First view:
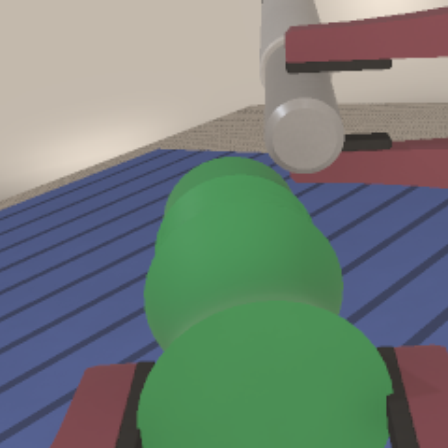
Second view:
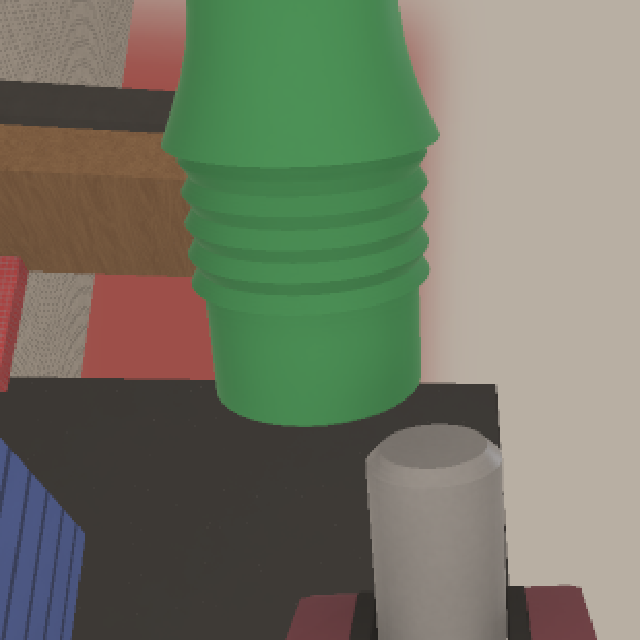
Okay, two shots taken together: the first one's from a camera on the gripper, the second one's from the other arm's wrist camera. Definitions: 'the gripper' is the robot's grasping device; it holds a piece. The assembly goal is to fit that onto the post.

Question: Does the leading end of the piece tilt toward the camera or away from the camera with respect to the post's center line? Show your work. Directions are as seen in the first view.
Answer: Leading end at (231, 220)
50 mm back along its center line: (259, 375)
If it were straight, that would be at (214, 389)
The difference has a component of 12.1 px toward the camera
At about 7.01 px/mm, that's 12.1 / 7.01 = 1.7 mm
Its tail end leans asin(1.7 / 50) = 2° that way, so its leading end points away from the camera
Final answer: Away

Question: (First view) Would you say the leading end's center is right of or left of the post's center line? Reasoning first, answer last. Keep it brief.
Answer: Leading end at (231, 220), post at (304, 139)
Gap along the axis ≈ 3.1 mm
Pushed straight on, it lands at (231, 212)
Its miss has a component of 72.7 px left
Scale that way ≈ 5.56 px/mm
Offset = 72.7 / 5.56 = 13.1 mm
Final answer: Left

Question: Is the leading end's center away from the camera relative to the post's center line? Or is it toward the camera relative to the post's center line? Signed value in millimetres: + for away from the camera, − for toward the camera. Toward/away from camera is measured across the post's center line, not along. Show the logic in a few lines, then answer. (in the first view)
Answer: The first view: leading end at (231, 220), post at (304, 139)
The second view: leading end at (320, 379), post at (433, 445)
Let g be the gap along the axis, d the offset away from the first view's camera, and s the offset to the right in the first view
s ≈ -13.1 mm
In the first view it looks 12.7 mm out along the axis: 0.33 g + 0.94 d + 0.12 s = 12.7
In the second view it looks 8.5 mm out along the axis: 0.92 g + 0.04 d - 0.39 s = 8.5
Solving: g = 3.1 mm, d = 14.1 mm
Final answer: +14.1

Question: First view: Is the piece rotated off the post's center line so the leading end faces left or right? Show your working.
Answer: Leading end at (231, 220)
50 mm back along its center line: (259, 375)
If it were straight, that would be at (214, 389)
The difference has a component of 45.7 px right
At about 8.14 px/mm, that's 45.7 / 8.14 = 5.6 mm
Its tail end leans asin(5.6 / 50) = 6° that way, so its leading end points left
Final answer: Left

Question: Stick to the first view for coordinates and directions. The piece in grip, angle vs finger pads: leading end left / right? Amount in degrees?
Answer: 7° left
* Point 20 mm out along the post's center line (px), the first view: (309, 181)
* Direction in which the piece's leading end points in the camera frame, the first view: [-0.13, -0.26, 0.96]
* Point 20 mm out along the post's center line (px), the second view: (424, 260)
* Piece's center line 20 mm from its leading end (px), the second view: (309, 216)
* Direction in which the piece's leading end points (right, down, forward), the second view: [0.00, 0.93, 0.37]
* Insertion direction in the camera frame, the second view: [0.03, 0.96, 0.26]
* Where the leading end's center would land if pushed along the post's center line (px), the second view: (322, 403)

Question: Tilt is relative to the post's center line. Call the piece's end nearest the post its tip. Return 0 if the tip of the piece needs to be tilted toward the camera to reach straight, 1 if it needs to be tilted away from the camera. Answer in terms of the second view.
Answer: 0

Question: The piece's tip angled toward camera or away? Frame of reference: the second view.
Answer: away
